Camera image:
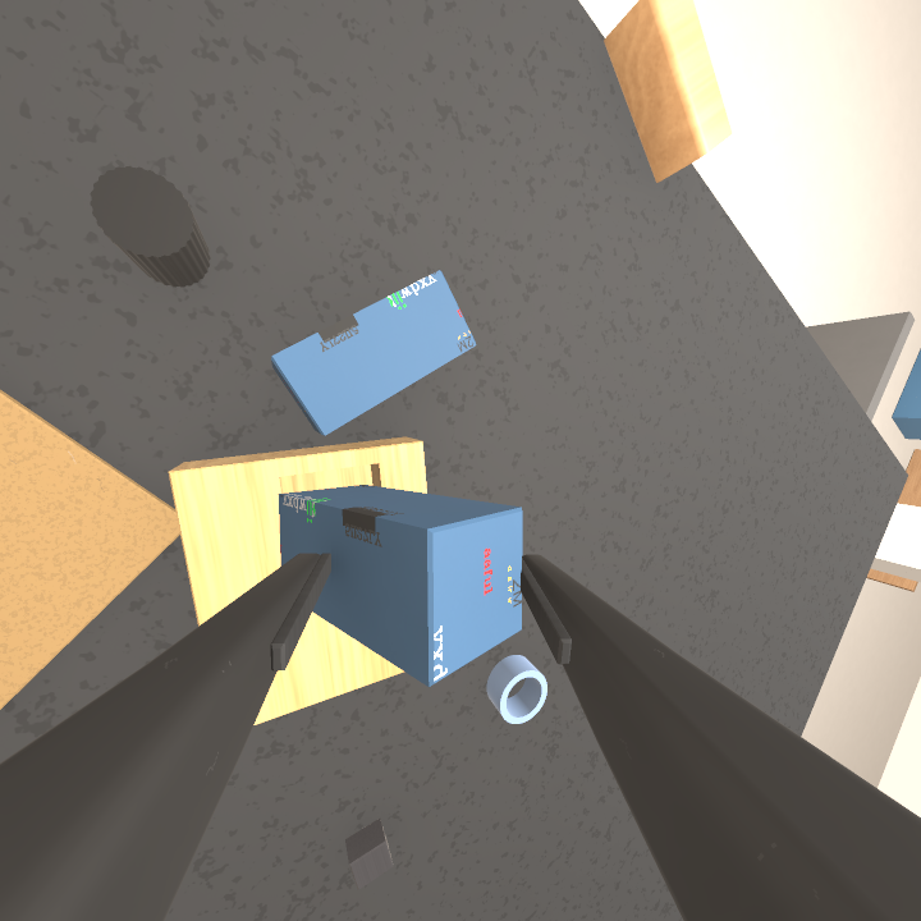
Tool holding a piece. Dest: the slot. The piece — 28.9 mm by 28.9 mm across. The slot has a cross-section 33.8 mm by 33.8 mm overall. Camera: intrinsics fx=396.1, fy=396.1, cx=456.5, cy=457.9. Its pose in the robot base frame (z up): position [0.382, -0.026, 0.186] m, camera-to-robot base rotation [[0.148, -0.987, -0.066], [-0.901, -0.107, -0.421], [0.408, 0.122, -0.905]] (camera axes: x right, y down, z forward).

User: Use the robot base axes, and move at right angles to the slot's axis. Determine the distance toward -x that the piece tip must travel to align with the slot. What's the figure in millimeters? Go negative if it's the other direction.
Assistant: -2.2

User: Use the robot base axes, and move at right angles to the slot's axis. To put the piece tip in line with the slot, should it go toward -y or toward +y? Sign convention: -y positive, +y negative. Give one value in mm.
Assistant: +5.3

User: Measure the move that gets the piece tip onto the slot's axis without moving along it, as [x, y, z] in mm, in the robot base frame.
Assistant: [2.2, -5.3, 0.0]

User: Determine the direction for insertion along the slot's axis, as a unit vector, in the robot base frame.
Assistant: [0.00, 0.00, -1.00]

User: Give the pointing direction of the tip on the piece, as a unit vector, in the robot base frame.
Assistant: [-0.12, 0.36, -0.92]

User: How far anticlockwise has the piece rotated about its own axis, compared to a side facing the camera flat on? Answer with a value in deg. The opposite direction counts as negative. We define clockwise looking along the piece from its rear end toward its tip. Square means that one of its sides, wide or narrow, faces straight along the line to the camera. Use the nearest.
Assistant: +27

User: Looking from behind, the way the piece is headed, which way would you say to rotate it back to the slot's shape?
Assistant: Counterclockwise.

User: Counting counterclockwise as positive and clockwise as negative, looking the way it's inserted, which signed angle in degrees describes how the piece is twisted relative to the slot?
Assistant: -7°
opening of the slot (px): (337, 516)
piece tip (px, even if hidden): (325, 533)
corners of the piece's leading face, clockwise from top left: (280, 495), (361, 486), (363, 565), (283, 588)
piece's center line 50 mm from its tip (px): (431, 569)
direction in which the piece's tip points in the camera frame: [-0.72, -0.03, 0.69]
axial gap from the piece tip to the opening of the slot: 14.5 mm
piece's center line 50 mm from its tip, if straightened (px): (351, 605)
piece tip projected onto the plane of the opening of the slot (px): (320, 521)
